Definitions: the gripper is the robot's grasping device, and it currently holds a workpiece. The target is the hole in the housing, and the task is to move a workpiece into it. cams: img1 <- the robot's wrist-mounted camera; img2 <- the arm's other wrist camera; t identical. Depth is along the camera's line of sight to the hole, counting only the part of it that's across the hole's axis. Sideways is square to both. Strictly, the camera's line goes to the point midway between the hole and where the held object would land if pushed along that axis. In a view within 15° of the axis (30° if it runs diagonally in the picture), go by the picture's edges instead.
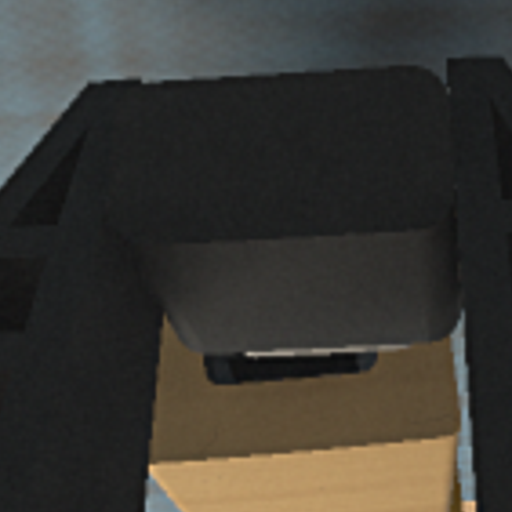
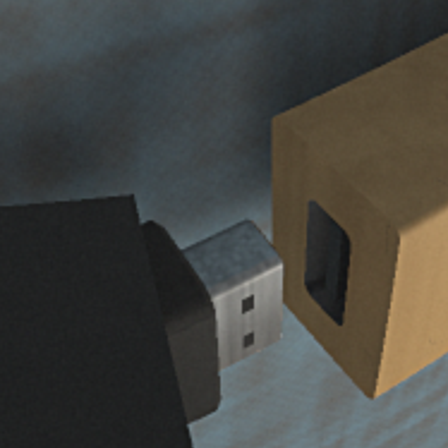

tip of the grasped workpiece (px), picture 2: (266, 280)
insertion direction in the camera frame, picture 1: [0.00, 0.50, 0.87]

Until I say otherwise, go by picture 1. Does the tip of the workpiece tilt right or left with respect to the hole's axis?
right

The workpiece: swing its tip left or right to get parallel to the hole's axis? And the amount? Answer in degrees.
left, 2°
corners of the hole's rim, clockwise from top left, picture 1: (200, 308), (370, 292), (379, 371), (205, 387)
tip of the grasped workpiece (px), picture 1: (328, 316)
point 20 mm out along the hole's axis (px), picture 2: (134, 361)
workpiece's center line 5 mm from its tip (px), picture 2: (215, 306)
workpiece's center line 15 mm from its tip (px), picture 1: (304, 237)
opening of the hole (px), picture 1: (288, 339)
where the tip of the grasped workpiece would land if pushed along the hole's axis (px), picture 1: (333, 345)

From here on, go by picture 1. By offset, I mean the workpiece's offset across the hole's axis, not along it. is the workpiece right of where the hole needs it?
yes
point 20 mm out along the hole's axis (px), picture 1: (264, 248)
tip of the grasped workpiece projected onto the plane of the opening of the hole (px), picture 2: (333, 245)
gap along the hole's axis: 7.2 mm
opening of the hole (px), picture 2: (326, 265)

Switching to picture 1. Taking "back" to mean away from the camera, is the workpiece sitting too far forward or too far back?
too far forward

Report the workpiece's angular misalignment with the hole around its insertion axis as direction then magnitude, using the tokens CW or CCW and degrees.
CW 4

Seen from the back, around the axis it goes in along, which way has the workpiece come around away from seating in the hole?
Clockwise

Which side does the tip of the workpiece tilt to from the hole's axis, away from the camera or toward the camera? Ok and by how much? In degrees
toward, 2°

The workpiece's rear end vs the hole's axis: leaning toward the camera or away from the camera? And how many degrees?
away, 2°
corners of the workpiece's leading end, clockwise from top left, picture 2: (247, 212), (285, 259), (282, 343), (249, 299)

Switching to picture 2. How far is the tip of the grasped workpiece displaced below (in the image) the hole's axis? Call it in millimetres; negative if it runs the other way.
-1.3

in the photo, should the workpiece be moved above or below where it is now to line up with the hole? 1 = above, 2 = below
2
